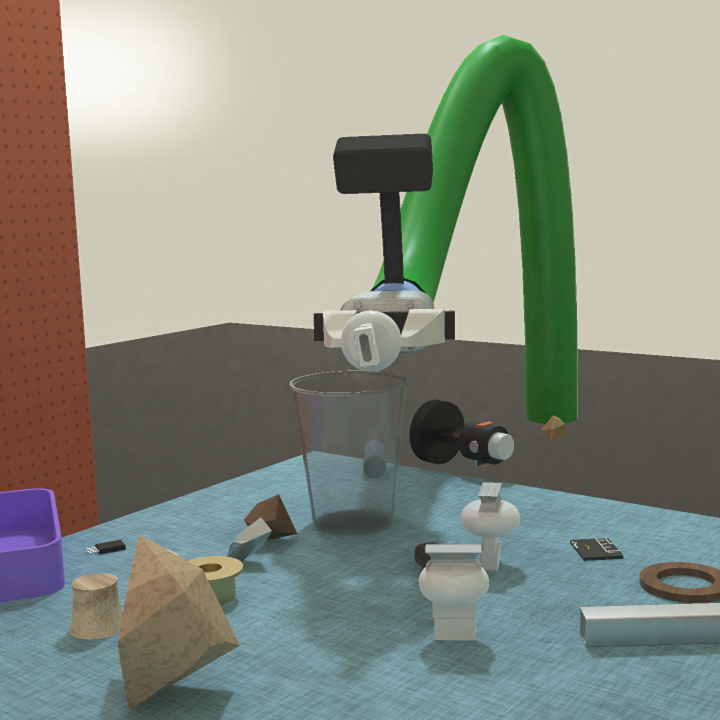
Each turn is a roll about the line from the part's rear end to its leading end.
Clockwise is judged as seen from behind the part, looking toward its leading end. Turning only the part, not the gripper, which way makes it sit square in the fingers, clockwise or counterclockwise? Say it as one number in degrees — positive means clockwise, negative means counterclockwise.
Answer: -9

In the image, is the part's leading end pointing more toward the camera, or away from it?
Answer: Toward

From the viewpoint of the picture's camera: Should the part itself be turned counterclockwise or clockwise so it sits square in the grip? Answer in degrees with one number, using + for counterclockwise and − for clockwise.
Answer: -9
